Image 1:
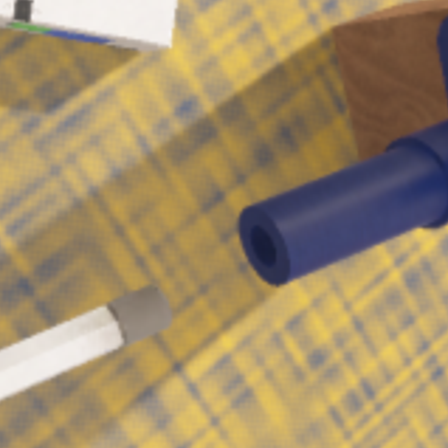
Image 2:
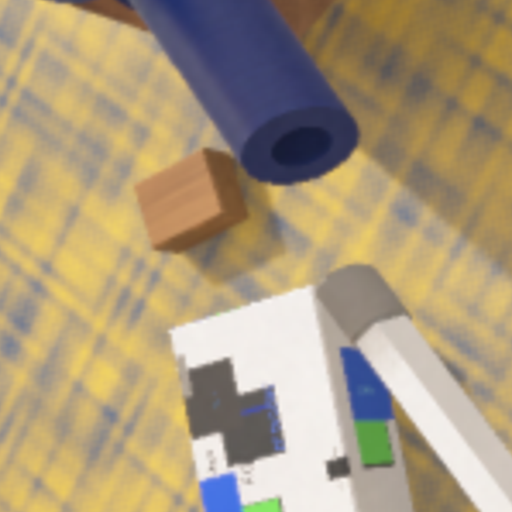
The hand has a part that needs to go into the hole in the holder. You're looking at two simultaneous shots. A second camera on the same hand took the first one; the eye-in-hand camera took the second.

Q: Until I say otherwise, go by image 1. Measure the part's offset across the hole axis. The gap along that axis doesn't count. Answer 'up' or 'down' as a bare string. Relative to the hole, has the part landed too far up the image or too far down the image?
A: down

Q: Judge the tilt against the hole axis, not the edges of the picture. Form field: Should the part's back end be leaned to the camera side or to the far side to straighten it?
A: The back end should be leaned 2° to the camera side.

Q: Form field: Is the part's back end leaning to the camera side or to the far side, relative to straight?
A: The back end leans 2° to the far side.

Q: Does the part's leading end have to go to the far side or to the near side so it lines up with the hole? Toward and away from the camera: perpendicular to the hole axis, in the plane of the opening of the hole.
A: far side

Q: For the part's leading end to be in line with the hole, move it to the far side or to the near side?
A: far side

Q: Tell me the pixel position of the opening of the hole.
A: (263, 246)

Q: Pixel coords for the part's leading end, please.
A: (162, 304)

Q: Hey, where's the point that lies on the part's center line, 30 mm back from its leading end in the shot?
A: (32, 361)

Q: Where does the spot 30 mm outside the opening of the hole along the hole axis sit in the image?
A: (149, 292)

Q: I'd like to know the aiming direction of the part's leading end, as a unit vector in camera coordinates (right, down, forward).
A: [0.91, -0.37, 0.21]

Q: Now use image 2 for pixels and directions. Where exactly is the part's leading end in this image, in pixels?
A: (344, 279)

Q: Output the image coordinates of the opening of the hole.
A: (302, 147)

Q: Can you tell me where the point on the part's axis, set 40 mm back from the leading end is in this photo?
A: (485, 467)

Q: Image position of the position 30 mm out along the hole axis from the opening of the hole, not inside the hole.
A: (391, 275)

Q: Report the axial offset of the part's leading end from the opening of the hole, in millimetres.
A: 32 mm

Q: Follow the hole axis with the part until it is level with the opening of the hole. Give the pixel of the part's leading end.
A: (244, 133)

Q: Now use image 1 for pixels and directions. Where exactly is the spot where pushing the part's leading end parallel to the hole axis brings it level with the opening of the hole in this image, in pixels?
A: (290, 251)
